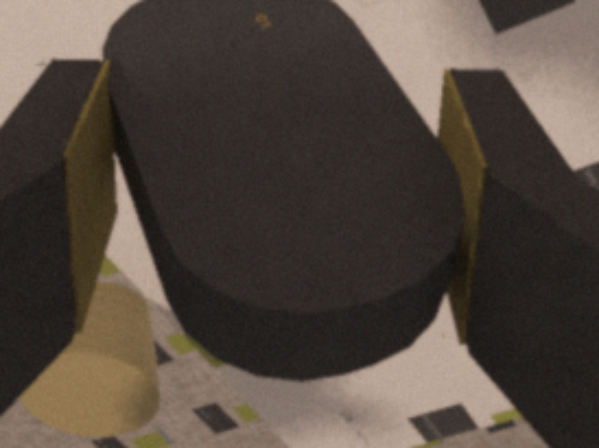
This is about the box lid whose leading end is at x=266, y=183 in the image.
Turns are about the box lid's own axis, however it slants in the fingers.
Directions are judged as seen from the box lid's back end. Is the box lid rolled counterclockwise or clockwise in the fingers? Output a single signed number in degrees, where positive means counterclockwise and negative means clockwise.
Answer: 22
